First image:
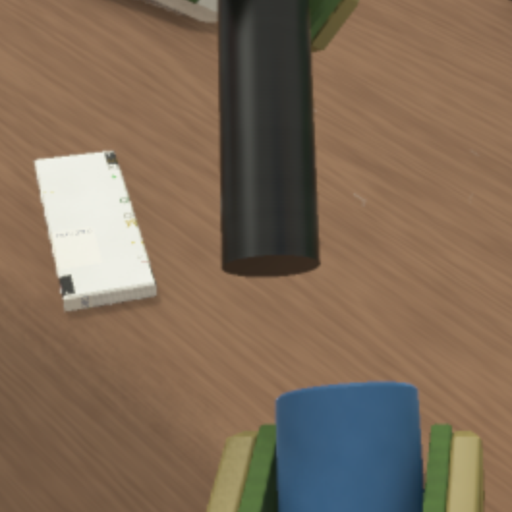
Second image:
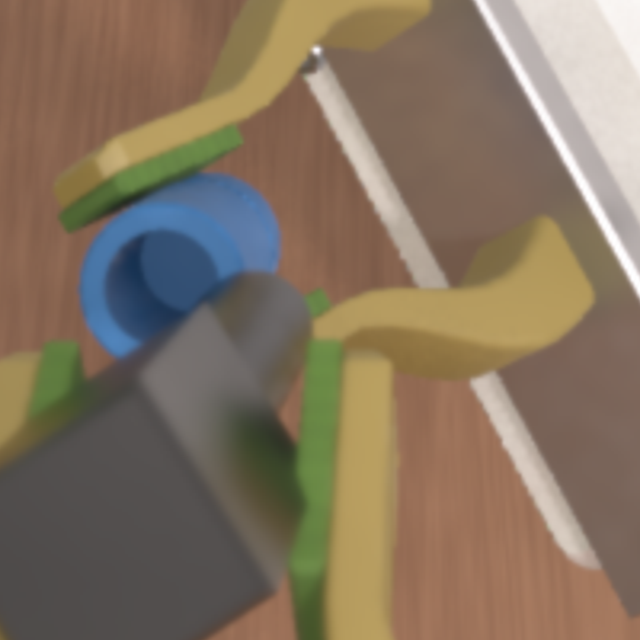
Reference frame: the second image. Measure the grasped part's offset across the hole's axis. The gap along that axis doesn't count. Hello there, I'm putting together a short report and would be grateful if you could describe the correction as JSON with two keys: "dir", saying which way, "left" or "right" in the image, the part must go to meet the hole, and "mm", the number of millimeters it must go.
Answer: {"dir": "left", "mm": 9}
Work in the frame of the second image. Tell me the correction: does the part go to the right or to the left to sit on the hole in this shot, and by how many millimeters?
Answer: To the left, 9 millimeters
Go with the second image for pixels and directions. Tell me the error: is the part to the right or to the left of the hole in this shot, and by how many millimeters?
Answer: To the right, 9 millimeters
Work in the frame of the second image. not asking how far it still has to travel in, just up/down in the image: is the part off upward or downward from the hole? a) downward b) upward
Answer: a
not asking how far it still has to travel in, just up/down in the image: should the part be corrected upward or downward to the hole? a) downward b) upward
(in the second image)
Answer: b
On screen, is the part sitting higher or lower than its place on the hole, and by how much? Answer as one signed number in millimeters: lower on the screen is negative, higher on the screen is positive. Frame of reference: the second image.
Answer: -1 mm
